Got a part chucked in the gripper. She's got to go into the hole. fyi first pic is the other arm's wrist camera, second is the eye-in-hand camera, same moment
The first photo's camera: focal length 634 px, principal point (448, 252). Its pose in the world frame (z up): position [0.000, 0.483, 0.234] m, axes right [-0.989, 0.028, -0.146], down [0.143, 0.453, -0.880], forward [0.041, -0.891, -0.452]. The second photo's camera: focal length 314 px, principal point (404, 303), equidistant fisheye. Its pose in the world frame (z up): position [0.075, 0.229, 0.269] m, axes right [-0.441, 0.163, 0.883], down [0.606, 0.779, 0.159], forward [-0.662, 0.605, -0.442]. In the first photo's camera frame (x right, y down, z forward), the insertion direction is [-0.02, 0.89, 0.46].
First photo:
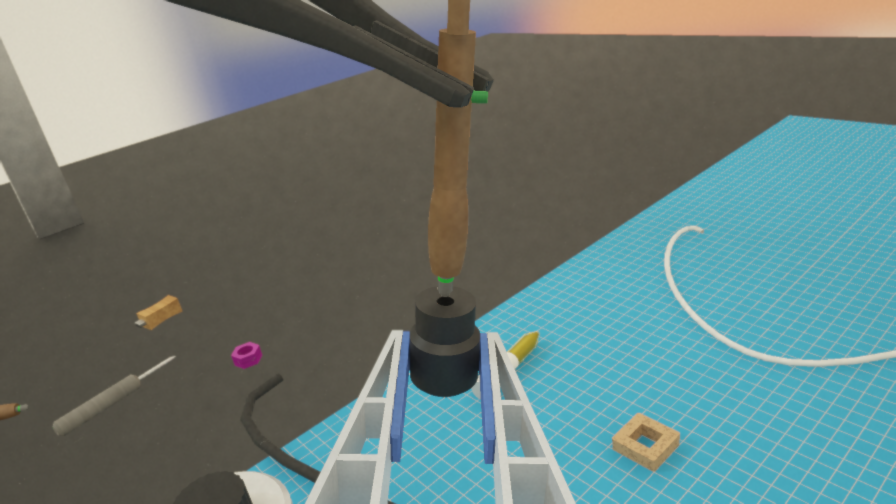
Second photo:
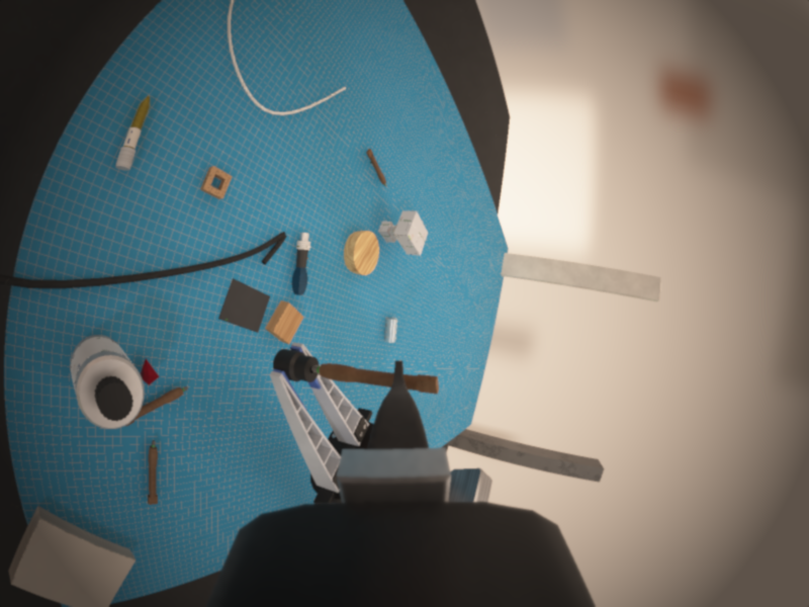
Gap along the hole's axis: 0.9 mm
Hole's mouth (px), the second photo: (312, 369)
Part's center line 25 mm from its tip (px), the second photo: (351, 374)
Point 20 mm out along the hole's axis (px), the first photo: (447, 226)
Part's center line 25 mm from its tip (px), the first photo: (449, 199)
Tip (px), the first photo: (444, 294)
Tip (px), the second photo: (312, 368)
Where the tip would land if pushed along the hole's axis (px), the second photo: (311, 368)

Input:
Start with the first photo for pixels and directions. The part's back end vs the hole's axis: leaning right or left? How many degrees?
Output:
1 deg right
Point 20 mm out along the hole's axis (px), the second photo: (342, 375)
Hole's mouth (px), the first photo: (445, 301)

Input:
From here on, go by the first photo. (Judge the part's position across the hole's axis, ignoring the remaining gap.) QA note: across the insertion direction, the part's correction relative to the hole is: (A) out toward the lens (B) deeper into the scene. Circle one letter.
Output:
A
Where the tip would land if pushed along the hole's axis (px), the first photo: (444, 297)

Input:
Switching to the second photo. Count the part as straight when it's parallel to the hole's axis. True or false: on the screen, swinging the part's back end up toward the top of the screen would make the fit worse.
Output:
True

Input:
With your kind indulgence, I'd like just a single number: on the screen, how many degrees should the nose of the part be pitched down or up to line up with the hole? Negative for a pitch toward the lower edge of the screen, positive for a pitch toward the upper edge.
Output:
+2°
